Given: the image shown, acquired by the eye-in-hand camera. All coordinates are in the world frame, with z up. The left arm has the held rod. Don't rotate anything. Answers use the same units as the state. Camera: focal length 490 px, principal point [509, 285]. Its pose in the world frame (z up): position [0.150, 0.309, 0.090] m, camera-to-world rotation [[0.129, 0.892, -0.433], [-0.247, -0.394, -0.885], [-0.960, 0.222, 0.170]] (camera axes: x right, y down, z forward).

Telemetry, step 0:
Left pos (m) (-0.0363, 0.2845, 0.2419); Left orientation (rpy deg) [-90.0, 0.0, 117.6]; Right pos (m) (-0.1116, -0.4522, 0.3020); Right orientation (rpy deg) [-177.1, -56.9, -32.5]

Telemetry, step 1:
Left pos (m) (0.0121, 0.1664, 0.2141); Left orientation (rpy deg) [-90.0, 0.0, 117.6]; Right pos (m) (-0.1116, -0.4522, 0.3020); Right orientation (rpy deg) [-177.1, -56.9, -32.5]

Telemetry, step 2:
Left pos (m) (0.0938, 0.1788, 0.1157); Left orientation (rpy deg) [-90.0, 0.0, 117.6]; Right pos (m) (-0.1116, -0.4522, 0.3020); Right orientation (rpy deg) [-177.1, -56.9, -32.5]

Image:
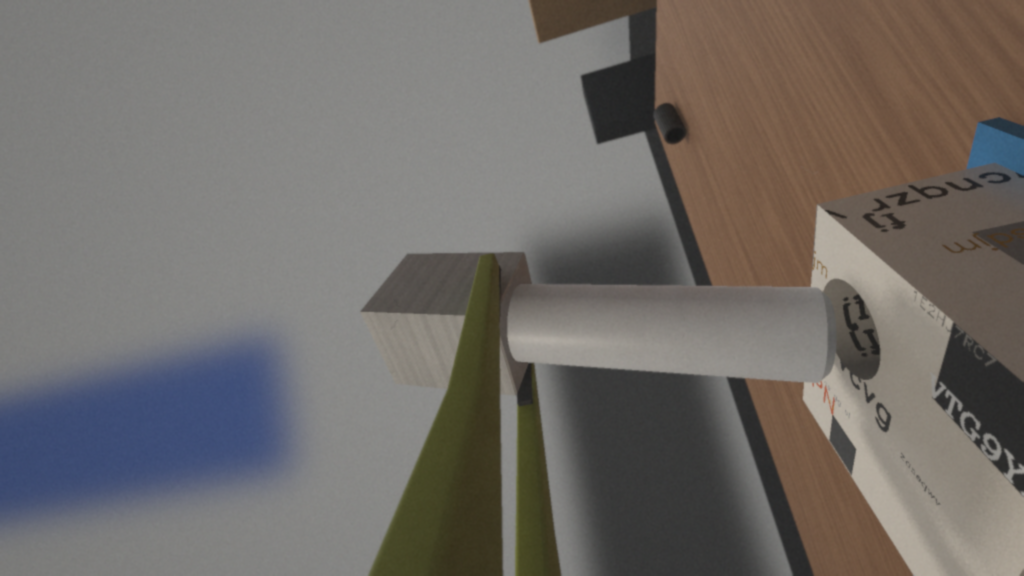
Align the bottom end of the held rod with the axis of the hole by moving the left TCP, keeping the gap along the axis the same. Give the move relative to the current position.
(0.0006, 0.0048, 0.0000)
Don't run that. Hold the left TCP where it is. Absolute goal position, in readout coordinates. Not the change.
(0.0938, 0.1788, 0.1157)
